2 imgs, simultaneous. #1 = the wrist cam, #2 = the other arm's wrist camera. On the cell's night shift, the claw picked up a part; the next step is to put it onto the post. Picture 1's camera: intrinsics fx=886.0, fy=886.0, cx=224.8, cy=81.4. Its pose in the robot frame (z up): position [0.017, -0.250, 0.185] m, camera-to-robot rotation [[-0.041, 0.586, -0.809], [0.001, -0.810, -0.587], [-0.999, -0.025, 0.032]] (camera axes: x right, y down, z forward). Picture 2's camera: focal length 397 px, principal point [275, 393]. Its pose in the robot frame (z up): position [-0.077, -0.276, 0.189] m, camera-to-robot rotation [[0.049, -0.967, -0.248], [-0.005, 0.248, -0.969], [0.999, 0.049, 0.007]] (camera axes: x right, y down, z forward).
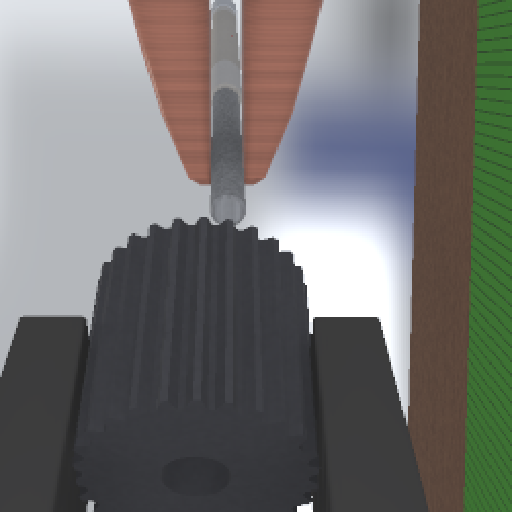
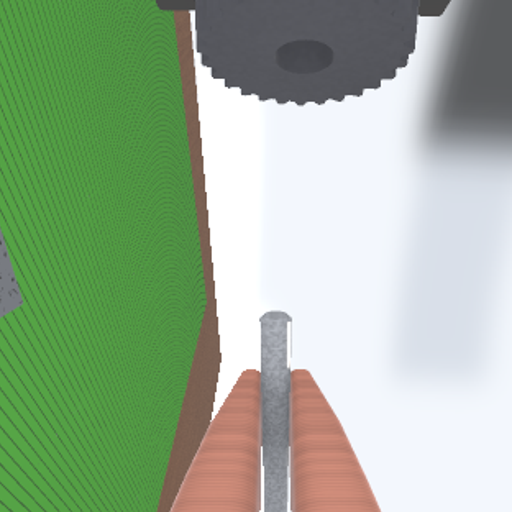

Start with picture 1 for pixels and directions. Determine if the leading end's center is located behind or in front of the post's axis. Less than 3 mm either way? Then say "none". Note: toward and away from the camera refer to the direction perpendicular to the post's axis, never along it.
in front
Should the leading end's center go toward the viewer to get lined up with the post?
no
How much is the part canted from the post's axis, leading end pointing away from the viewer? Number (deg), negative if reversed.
-17
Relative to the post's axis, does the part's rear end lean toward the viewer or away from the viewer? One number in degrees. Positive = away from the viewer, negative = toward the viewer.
17
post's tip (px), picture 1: [228, 212]
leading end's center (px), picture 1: [202, 291]
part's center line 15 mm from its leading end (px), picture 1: [198, 406]
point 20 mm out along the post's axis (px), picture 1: [229, 281]
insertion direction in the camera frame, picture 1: [-0.01, -0.31, 0.95]
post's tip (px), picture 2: [275, 315]
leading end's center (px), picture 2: [304, 58]
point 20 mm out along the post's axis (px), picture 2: [275, 182]
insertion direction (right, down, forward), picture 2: [0.00, 0.85, 0.53]
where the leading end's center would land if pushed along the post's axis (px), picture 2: [296, 329]
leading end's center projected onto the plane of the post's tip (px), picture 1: [206, 174]
